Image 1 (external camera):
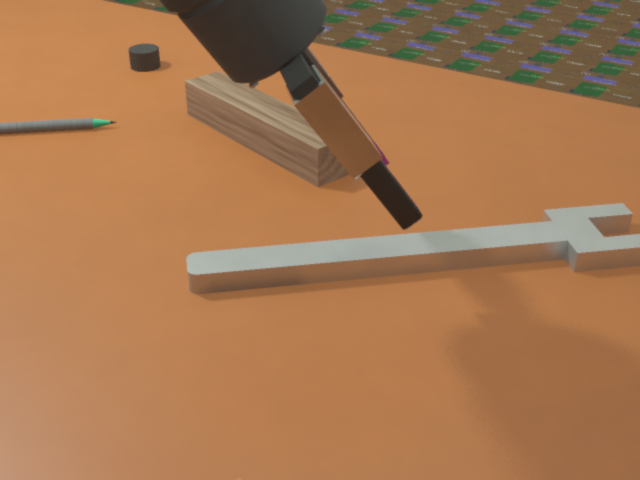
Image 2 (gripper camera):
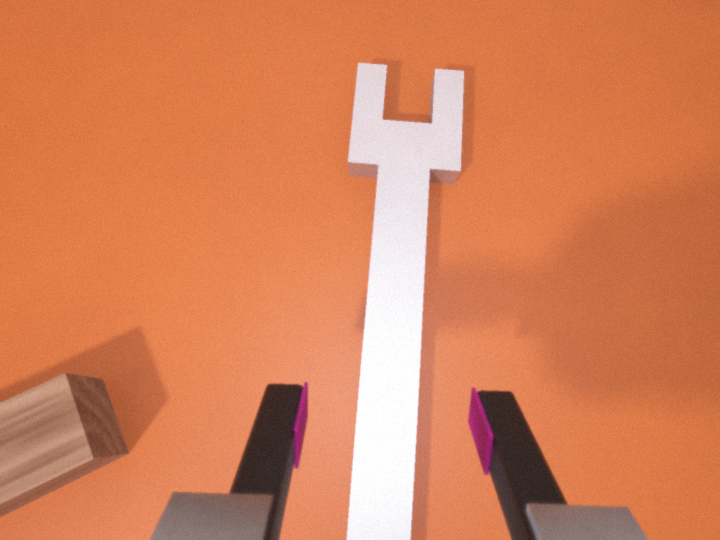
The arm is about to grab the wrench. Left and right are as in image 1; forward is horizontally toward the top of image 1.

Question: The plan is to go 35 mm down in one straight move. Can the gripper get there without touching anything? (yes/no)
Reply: yes
